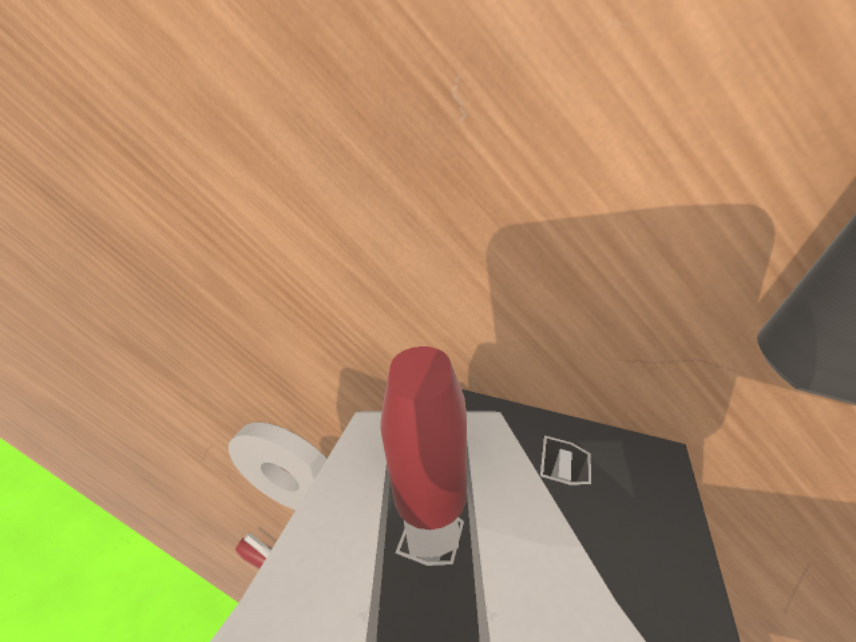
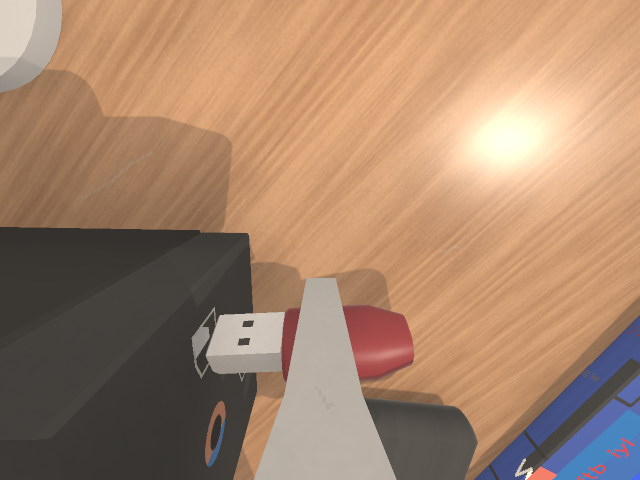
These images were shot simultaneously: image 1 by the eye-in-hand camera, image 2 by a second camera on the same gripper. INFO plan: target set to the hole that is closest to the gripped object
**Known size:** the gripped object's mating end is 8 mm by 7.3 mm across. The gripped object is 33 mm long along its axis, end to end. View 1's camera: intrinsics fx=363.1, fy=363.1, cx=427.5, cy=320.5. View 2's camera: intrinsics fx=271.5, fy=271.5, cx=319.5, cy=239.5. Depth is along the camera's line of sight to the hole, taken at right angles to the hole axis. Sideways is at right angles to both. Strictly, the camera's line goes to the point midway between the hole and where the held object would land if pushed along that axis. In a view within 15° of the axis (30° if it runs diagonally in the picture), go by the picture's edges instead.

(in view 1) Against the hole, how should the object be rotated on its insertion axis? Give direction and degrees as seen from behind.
Clockwise 19°
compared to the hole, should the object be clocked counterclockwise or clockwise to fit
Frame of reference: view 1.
clockwise
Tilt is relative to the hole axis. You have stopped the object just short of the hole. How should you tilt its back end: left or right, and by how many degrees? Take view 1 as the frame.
Right, 3°
